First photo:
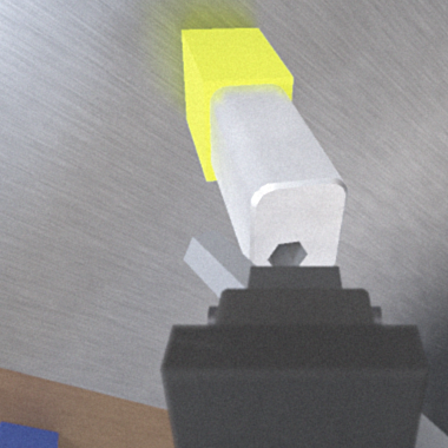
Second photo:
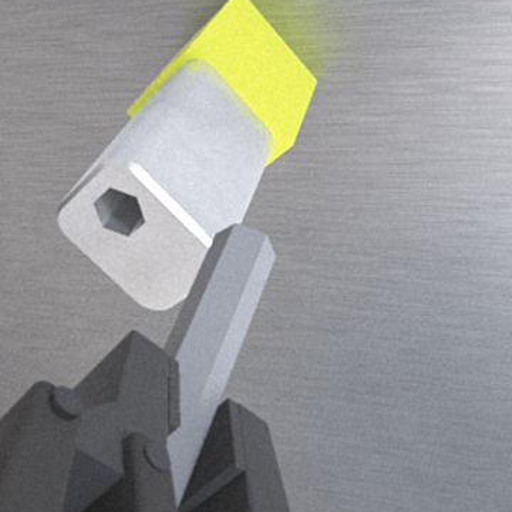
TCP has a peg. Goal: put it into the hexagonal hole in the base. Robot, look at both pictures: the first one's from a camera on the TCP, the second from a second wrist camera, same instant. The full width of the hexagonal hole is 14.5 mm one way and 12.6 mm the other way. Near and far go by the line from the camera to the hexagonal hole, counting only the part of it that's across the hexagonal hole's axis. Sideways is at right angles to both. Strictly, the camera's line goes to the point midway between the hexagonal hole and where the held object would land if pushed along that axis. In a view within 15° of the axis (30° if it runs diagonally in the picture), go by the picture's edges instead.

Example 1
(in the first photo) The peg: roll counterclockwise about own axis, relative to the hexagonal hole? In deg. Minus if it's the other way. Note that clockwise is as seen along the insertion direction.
1

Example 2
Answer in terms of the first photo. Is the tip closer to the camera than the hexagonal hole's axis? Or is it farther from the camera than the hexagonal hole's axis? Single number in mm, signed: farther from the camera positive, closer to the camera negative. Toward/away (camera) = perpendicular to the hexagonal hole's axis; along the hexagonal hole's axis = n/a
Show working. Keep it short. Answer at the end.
The first photo: tip at [205, 250], hexagonal hole at [287, 256]
The second photo: tip at [246, 242], hexagonal hole at [119, 212]
Let g be the gap along the axis, d the offset away from the first photo's camera, and s the offset to the right in the first photo
s ≈ -23.2 mm
In the first photo it looks -11.0 mm out along the axis: 0.69 g + 0.72 d + 0.06 s = -11.0
In the second photo it looks 26.1 mm across the axis (right is positive): -1.0 d + 0.1 s = 26.1
Solving: g = 15.7 mm, d = -28.4 mm
Answer: -28.4

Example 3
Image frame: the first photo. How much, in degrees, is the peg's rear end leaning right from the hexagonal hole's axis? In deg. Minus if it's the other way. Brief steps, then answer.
Tip at [205, 250]
10 mm back along its center line: [221, 266]
If it were straight, that would be at [211, 273]
The difference has a component of 12.1 px right
At about 3.75 px/mm, that's 12.1 / 3.75 = 3.2 mm
Its rear end leans asin(3.2 / 10) = 19° that way, so its tip points left
Answer: 19

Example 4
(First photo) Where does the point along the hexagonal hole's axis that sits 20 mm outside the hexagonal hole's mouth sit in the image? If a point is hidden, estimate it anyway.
[305, 297]

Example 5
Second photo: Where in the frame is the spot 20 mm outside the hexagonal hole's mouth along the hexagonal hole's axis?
[89, 255]

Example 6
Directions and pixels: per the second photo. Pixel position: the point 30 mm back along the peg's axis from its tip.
[198, 356]

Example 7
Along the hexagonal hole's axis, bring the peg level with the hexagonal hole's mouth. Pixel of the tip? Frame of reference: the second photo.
[260, 206]

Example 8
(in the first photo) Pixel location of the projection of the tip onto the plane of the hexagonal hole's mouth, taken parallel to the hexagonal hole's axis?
[196, 217]
